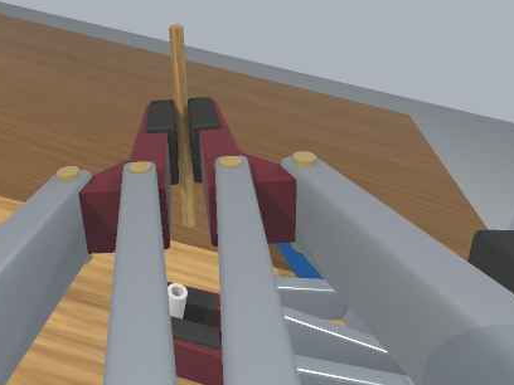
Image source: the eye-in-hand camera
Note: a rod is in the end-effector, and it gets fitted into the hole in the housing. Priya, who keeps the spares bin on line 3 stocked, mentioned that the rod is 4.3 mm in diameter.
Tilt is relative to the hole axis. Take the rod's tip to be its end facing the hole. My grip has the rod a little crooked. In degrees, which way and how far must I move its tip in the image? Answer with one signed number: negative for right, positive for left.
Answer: 12°
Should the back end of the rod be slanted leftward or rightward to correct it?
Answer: It should be slanted rightward.
